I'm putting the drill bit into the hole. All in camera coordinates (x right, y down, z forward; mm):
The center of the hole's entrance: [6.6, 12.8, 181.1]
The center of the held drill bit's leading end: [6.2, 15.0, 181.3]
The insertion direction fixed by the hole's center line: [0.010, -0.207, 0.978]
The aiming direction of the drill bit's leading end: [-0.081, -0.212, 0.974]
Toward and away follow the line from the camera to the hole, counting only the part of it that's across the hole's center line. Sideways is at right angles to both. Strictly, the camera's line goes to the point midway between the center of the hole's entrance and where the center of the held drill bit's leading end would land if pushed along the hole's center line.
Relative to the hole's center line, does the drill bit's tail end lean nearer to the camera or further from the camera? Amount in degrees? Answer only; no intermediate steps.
Further, 0.8 degrees
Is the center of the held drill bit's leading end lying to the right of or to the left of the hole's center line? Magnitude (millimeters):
Left, 0.6 mm
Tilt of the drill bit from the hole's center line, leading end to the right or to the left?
Left
